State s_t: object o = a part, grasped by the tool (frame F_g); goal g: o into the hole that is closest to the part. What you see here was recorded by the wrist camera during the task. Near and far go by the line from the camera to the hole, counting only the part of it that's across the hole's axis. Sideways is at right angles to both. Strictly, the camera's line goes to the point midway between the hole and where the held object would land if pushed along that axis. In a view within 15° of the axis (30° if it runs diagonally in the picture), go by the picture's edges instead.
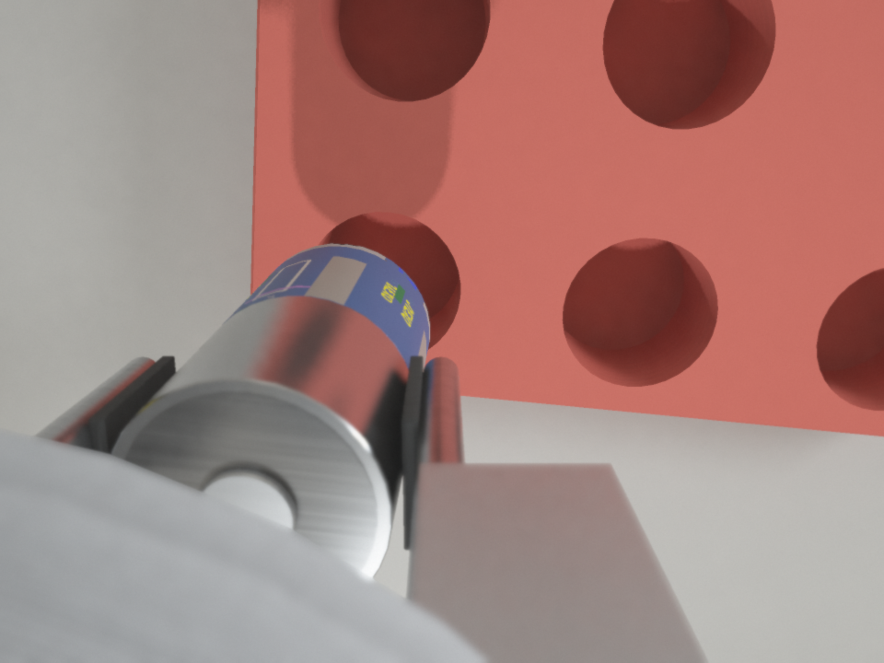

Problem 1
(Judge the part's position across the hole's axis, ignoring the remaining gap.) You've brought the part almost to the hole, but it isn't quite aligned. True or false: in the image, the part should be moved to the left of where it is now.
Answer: False
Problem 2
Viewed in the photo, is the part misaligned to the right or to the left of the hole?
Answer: Left
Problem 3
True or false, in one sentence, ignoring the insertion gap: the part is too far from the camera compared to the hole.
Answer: True, it is too far from the camera.
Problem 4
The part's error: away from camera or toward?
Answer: Away from the camera.
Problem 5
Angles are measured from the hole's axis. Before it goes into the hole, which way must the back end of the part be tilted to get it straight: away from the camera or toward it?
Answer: The back end must be tilted 3.8° toward the camera.
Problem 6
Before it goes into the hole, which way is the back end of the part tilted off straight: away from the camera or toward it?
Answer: The back end is tilted 3.8° away from the camera.
